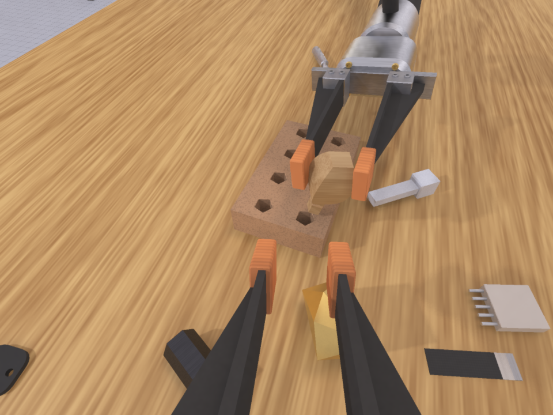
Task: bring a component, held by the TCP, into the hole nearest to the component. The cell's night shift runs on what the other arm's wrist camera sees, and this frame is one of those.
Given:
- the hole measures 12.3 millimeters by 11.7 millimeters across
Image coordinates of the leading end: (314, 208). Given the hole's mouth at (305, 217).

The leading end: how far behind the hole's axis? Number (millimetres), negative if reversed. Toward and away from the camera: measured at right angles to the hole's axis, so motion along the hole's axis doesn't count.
+5

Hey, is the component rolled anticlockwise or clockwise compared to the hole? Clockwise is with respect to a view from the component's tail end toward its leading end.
anticlockwise

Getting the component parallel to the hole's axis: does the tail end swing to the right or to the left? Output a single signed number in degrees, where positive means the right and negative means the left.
-12

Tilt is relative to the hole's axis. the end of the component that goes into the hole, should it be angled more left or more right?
right

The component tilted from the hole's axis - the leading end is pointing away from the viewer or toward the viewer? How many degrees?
away, 7 degrees

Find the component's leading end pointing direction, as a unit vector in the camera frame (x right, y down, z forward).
[-0.18, 0.50, 0.85]

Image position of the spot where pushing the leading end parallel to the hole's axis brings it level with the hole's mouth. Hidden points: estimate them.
(313, 212)

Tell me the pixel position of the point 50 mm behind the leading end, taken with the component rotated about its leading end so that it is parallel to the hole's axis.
(321, 149)

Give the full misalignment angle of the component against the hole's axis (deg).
14 degrees

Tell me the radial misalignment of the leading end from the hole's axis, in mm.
7 mm
